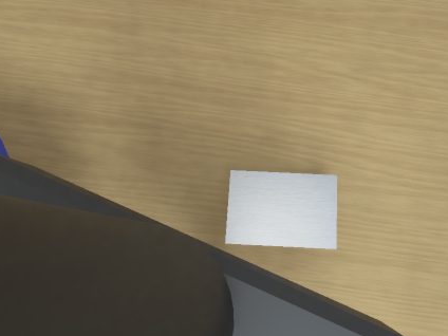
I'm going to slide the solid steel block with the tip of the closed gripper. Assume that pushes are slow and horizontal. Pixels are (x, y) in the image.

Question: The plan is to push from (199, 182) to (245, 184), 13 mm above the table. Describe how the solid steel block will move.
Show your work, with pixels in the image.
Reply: In the image, it goes mostly right.
The center of mass is at (281, 210).
The push's line passes above the center of mass.
Pushing right, above the center of mass, turns it clockwise.
Answer: It slides, and turns clockwise by about 10° (seen from above).
